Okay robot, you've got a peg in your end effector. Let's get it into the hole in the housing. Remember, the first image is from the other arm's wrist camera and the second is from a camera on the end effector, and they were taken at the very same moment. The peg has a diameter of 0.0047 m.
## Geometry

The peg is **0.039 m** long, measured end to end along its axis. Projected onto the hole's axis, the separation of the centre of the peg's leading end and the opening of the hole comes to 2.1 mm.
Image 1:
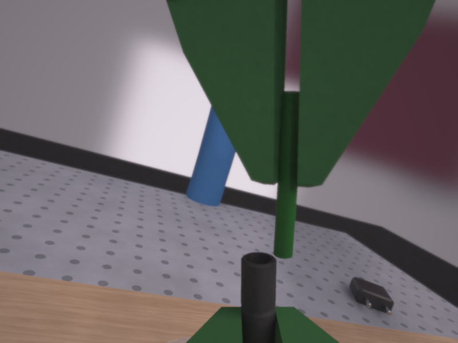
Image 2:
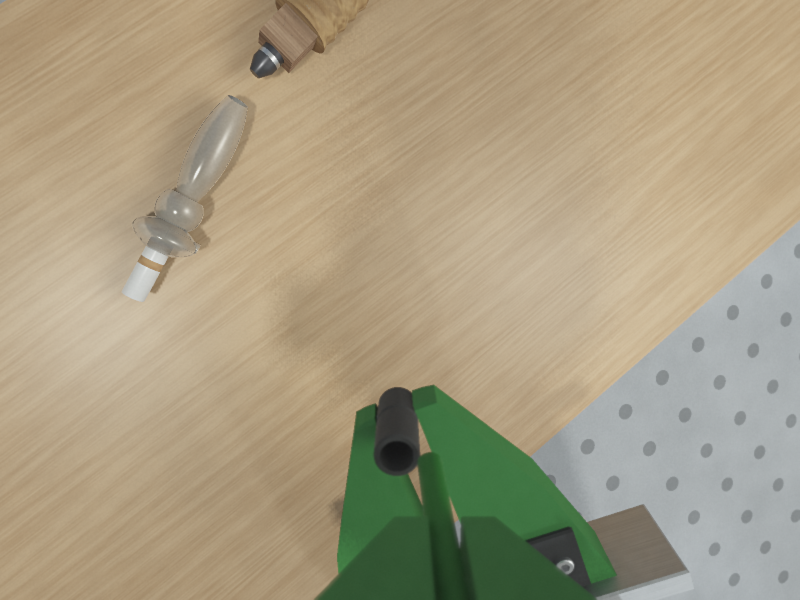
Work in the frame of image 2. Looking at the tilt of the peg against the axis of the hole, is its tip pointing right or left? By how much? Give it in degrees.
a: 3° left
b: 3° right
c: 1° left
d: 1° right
a

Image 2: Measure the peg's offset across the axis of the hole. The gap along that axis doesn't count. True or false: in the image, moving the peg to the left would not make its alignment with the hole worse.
True

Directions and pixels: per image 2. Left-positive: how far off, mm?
-6 mm

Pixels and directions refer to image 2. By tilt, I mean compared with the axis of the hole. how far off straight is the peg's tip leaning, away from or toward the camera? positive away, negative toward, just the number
-3°

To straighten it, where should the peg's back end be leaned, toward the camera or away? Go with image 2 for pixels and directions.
It should be leaned toward the camera.
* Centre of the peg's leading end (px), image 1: (282, 254)
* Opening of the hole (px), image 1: (258, 258)
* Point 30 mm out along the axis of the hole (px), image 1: (260, 139)
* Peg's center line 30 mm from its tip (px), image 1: (291, 130)
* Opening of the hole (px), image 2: (396, 456)
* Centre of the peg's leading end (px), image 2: (429, 462)
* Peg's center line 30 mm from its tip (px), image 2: (451, 592)
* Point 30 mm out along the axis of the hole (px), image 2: (395, 569)
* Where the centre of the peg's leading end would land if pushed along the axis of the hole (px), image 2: (429, 457)
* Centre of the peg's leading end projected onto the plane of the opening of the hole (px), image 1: (282, 262)
